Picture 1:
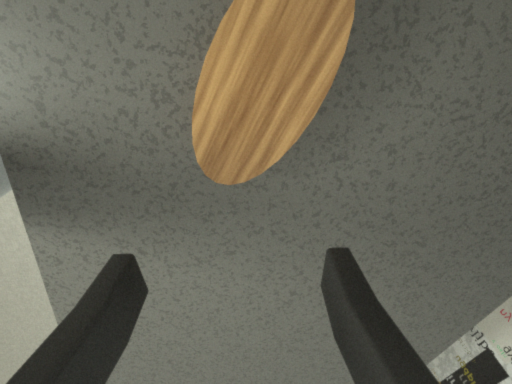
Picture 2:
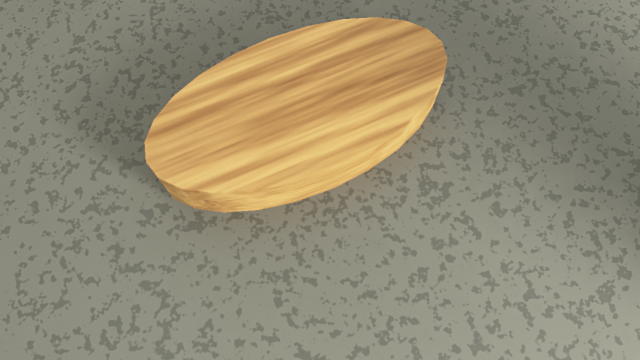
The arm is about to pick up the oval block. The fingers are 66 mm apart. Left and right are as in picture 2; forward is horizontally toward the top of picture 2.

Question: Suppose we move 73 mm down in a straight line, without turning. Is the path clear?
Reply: Yes.
